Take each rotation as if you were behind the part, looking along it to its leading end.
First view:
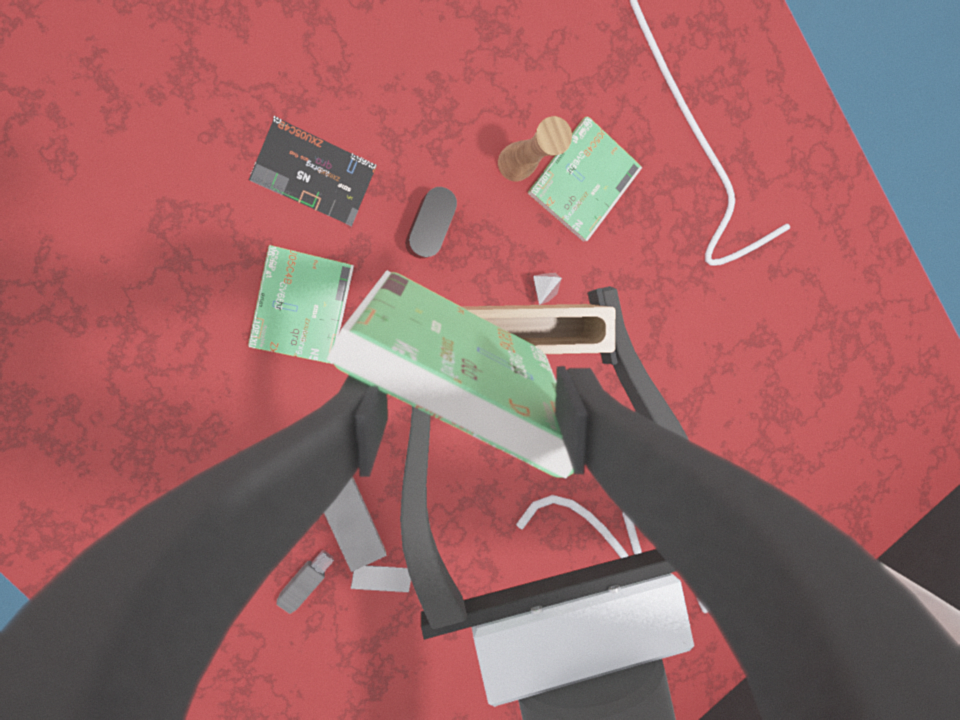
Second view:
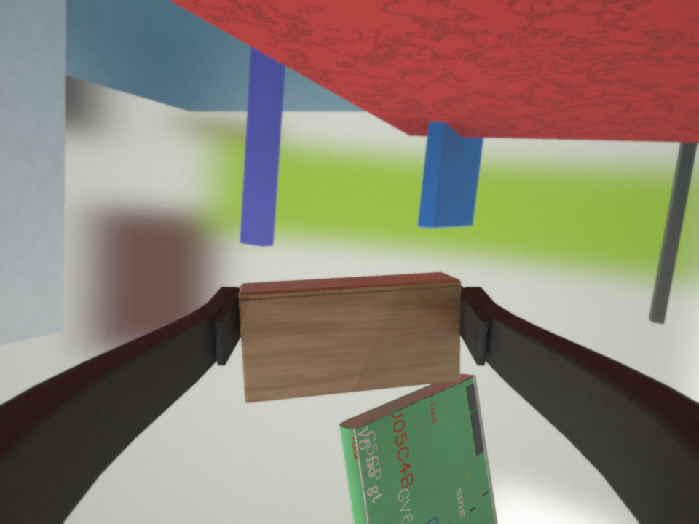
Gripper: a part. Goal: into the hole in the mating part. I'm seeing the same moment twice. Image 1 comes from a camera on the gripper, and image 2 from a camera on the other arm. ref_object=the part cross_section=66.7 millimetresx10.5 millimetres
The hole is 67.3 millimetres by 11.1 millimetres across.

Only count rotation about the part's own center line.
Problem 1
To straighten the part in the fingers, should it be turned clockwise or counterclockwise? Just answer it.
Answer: counterclockwise
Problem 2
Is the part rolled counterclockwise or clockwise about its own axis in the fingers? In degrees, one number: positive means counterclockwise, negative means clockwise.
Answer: -29.0
